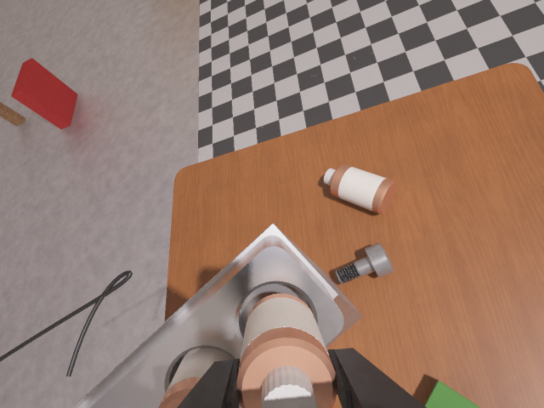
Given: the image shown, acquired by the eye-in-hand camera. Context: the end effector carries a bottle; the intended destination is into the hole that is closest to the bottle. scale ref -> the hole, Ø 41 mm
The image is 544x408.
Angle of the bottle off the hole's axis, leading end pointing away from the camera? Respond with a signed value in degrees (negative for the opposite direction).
0.0
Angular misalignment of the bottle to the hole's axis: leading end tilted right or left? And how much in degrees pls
0.2° right
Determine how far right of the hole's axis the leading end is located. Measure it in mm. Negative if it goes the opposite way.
2
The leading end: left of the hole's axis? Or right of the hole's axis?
right
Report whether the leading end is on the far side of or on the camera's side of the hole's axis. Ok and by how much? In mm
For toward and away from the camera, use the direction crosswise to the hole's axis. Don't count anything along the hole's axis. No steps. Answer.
1 mm to the camera's side
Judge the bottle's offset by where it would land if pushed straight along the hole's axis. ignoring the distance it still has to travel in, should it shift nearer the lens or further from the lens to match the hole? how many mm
further from the lens, 1 mm
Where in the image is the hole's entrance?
(276, 322)
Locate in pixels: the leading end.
(280, 326)
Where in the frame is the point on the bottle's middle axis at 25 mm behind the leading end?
(282, 348)
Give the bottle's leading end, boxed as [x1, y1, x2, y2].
[250, 296, 311, 356]
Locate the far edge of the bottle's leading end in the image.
(283, 356)
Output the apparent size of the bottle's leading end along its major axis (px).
61
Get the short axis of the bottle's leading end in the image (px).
60
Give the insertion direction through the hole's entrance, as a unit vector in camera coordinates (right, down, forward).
[0.00, -0.04, 1.00]
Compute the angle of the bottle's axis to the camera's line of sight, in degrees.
21.2
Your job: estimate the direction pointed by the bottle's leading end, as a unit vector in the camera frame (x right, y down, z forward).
[0.00, -0.04, 1.00]
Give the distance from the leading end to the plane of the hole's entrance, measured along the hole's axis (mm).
10
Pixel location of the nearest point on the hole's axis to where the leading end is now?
(276, 329)
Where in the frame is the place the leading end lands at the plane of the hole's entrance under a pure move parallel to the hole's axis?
(279, 319)
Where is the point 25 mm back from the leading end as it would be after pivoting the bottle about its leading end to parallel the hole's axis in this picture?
(283, 348)
